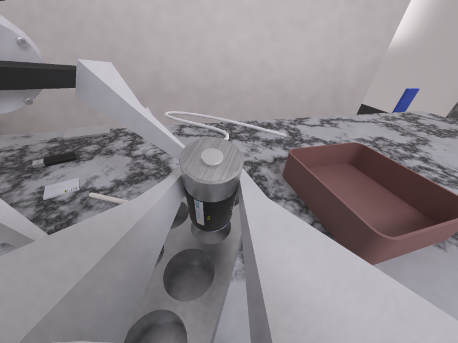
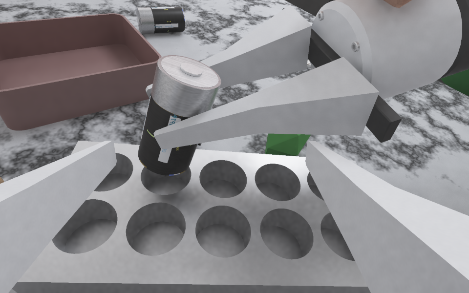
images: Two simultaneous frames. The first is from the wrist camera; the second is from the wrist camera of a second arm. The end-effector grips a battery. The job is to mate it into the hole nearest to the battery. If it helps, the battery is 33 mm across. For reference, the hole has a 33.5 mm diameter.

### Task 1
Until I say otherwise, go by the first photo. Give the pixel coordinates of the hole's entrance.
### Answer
(211, 225)
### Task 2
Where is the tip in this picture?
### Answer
(211, 211)
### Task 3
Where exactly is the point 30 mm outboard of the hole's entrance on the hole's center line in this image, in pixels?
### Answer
(211, 200)
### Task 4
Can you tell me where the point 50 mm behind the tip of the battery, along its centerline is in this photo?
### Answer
(211, 170)
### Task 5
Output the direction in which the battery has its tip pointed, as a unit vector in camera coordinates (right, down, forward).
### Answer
[-0.09, 0.62, 0.78]
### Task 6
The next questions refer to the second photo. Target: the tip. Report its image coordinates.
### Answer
(164, 156)
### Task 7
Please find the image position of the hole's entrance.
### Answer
(166, 174)
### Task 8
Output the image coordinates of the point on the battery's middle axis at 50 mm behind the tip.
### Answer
(185, 89)
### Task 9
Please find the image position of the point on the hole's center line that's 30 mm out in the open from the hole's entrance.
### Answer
(164, 143)
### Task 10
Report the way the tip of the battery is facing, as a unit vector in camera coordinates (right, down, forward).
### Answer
[-0.36, 0.73, 0.58]
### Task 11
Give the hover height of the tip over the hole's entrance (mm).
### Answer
18.0 mm
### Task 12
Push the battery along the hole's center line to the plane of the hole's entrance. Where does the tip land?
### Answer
(166, 174)
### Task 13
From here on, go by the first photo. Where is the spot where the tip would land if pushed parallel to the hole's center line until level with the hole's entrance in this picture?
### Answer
(211, 225)
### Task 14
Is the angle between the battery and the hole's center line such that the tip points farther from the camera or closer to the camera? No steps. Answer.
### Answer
Farther
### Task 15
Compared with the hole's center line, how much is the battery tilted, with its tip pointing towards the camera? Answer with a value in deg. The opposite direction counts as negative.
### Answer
-15
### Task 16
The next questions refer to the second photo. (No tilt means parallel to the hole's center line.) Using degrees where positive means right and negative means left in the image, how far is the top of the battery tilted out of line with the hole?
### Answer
15°
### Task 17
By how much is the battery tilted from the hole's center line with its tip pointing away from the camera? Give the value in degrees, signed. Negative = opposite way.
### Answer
-4
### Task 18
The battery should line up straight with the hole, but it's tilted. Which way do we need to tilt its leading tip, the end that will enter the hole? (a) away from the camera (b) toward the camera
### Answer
a
